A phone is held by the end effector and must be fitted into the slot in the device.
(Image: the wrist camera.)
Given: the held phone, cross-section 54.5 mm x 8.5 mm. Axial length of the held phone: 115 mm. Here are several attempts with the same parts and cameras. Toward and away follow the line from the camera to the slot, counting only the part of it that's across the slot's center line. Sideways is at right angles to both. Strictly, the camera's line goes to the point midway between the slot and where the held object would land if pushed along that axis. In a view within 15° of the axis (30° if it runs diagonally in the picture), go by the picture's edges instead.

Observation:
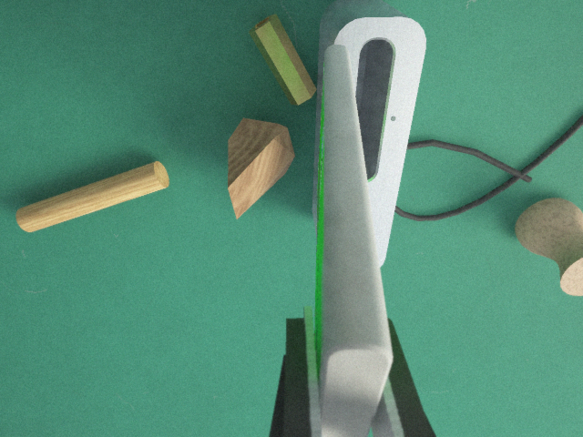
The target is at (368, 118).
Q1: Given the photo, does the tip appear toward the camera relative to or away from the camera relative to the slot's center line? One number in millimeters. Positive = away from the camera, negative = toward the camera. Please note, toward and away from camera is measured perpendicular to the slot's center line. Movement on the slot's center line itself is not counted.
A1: -9
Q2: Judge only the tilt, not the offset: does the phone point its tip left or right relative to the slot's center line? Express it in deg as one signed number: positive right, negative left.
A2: +8
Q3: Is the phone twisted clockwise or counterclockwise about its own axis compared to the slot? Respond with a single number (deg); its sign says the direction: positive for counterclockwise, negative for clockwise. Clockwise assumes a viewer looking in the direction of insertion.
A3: 0
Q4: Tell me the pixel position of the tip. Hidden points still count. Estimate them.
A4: (331, 118)
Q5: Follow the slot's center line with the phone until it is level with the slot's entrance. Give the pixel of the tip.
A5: (330, 114)
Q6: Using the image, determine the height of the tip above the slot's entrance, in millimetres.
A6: 5 mm

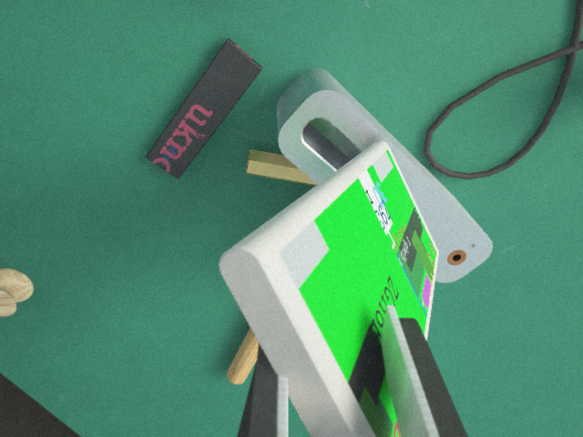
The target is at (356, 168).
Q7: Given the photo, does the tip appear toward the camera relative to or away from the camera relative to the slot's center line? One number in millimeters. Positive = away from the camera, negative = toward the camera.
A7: +17
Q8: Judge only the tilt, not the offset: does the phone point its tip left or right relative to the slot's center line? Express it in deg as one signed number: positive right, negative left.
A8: +15
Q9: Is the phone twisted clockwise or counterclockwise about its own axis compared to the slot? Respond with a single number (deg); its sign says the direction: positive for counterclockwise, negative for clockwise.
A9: -16
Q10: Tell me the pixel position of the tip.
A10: (404, 202)
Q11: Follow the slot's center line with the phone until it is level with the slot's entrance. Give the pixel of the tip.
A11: (395, 187)
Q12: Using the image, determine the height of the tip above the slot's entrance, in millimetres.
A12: 14 mm

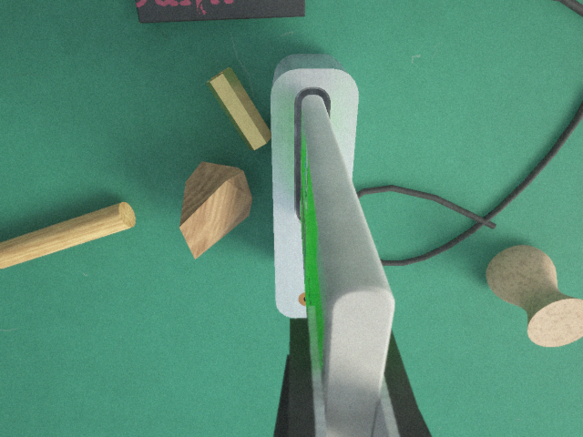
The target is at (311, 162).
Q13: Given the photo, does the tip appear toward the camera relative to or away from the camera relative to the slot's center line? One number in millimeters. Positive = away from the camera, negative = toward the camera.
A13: 0
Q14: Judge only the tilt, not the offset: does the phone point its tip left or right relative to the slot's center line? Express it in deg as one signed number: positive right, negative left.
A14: 0
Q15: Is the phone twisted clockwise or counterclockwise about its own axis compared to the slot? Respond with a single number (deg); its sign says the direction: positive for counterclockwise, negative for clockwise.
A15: 0
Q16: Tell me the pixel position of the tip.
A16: (311, 162)
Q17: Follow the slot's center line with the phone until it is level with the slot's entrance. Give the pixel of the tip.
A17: (311, 162)
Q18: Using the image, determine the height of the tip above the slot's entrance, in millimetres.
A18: 0 mm

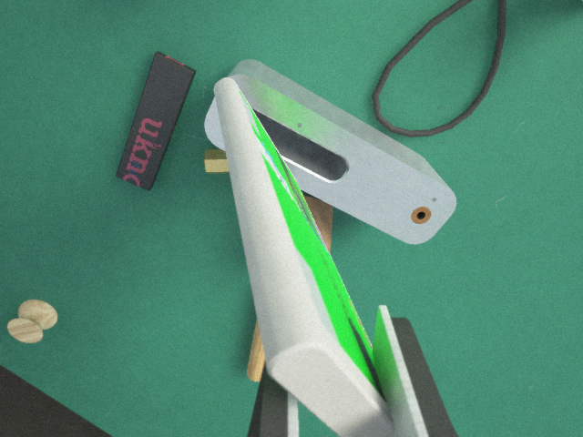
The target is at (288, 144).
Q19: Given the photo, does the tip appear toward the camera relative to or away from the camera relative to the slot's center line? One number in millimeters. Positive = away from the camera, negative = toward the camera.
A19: -6
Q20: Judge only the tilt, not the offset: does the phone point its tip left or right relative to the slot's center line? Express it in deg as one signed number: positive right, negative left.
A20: -12
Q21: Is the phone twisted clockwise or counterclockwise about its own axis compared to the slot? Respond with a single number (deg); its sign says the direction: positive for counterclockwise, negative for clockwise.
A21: -32
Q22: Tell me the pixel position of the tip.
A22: (258, 140)
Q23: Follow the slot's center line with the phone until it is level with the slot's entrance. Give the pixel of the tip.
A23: (261, 128)
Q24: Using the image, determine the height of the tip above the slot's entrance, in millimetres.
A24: 16 mm

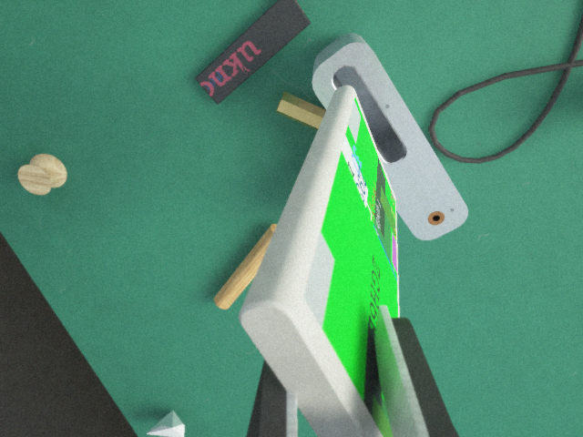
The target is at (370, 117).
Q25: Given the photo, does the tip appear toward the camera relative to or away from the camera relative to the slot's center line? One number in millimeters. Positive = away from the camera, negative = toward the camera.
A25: -4
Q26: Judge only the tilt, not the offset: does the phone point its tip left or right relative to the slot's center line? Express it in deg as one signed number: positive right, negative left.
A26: +8
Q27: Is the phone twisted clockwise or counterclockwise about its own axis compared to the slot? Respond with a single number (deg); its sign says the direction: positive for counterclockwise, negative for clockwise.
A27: -12
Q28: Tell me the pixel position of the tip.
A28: (366, 150)
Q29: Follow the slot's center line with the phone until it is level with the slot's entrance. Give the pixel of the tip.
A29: (356, 114)
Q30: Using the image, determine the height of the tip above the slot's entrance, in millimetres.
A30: 53 mm

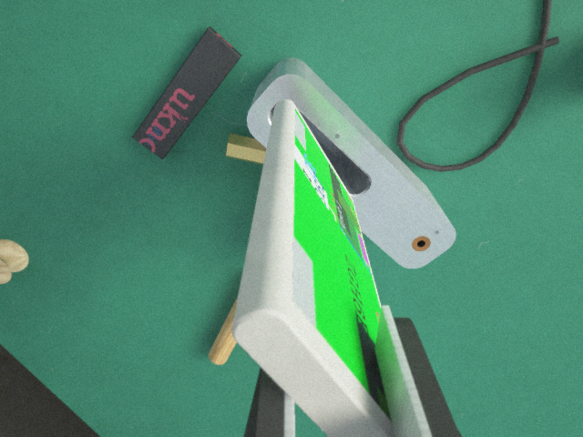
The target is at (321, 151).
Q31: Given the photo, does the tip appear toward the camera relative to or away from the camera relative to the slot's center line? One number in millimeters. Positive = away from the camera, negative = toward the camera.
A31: -4
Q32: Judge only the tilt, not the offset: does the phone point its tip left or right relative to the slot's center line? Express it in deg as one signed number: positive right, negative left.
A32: 0
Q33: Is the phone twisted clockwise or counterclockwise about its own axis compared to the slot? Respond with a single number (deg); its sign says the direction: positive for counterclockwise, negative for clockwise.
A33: -15
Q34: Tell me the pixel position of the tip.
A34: (315, 158)
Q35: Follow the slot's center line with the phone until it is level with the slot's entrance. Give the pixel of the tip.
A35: (314, 144)
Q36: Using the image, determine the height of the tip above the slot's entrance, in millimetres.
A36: 18 mm

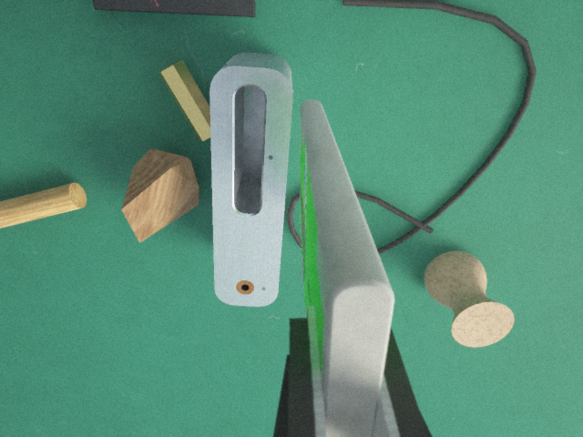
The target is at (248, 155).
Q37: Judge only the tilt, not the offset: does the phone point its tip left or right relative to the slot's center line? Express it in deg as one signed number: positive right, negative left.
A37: 0
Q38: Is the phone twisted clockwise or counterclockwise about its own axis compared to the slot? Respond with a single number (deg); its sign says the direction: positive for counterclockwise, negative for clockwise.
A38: +4
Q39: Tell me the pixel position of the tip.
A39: (310, 166)
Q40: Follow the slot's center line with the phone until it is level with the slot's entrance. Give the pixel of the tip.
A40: (309, 158)
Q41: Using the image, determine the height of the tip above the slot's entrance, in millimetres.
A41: 10 mm

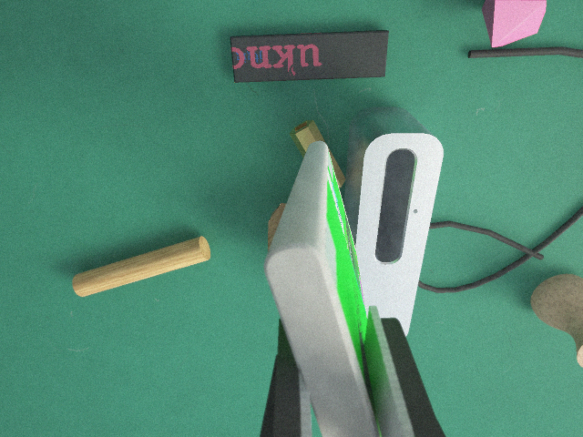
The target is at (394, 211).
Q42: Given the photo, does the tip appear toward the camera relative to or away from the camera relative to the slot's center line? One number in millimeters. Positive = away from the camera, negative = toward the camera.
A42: -19
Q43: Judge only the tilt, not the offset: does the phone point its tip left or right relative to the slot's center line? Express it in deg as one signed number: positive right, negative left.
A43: +1
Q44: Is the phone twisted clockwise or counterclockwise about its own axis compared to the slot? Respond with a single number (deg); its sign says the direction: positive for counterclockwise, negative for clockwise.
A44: +17
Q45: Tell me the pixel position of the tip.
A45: (332, 203)
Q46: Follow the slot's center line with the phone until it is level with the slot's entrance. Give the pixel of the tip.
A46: (330, 194)
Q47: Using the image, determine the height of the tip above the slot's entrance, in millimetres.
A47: 8 mm
